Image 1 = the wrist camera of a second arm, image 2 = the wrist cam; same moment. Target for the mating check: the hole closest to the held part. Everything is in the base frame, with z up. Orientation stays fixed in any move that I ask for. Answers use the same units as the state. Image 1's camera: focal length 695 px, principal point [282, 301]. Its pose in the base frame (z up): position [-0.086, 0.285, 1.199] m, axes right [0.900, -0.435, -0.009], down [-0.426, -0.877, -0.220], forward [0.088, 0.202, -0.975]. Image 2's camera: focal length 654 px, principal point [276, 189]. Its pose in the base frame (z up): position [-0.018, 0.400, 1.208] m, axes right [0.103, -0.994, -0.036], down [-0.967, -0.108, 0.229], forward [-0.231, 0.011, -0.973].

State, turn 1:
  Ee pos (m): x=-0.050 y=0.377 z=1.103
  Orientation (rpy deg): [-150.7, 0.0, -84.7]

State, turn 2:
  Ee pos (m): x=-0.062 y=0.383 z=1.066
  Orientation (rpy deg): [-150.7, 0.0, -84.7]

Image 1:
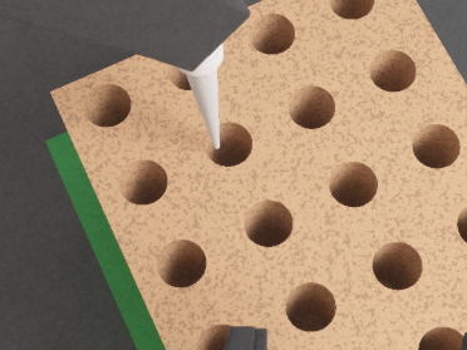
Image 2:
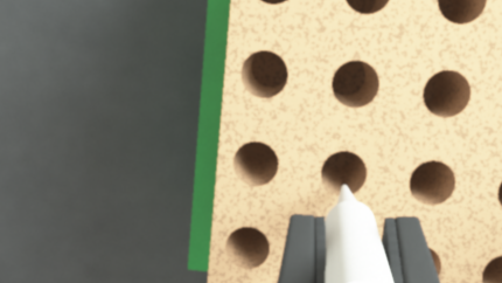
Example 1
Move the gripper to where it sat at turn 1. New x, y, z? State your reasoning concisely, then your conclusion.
Now at x=-0.062 y=0.383 z=1.066
Move by x=0.012 y=-0.006 z=0.037
x: -0.062 + 0.012 = -0.050
y: 0.383 - 0.006 = 0.377
z: 1.066 + 0.037 = 1.103
=> x=-0.050 y=0.377 z=1.103
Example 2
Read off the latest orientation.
[-150.7, 0.0, -84.7]
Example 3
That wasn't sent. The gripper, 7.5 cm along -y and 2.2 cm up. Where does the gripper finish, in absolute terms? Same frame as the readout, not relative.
x=-0.062 y=0.308 z=1.088
